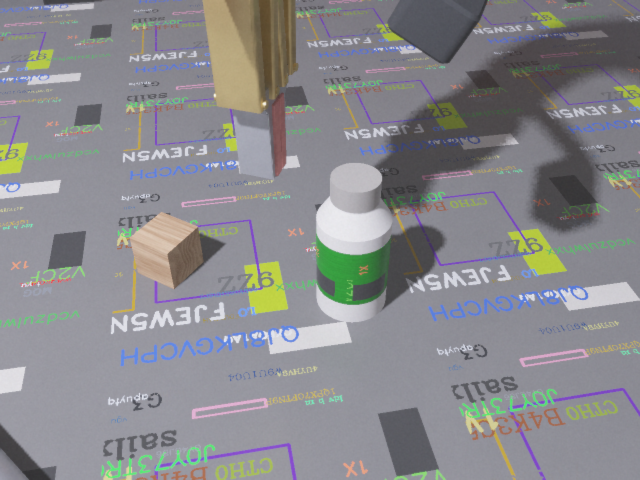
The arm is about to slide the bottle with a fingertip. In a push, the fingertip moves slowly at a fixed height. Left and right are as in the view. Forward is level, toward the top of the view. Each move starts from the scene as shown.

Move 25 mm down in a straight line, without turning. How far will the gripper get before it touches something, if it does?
All the way

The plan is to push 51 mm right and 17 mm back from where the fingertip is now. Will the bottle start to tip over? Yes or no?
Yes

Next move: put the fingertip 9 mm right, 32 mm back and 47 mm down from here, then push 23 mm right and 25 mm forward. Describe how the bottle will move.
It slides along, and stays upright.

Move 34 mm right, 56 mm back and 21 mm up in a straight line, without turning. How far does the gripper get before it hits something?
All the way
